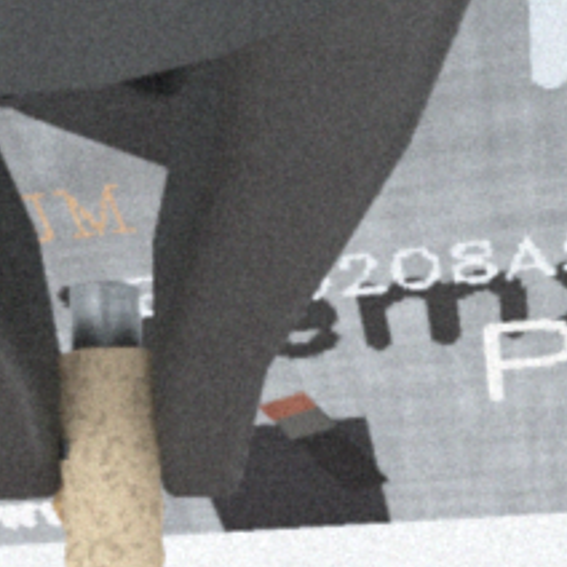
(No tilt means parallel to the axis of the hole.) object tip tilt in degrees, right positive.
-8.8

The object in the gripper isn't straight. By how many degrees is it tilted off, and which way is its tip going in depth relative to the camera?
24.8°, tip toward the camera

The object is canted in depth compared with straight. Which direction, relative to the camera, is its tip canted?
Toward the camera

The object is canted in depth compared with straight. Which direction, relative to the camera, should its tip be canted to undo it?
Away from the camera

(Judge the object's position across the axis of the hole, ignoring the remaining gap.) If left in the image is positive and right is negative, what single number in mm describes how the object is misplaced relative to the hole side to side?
+2.3 mm

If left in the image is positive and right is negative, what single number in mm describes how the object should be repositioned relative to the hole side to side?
-2.3 mm

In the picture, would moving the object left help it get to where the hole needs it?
No

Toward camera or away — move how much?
2.0 mm toward the camera.
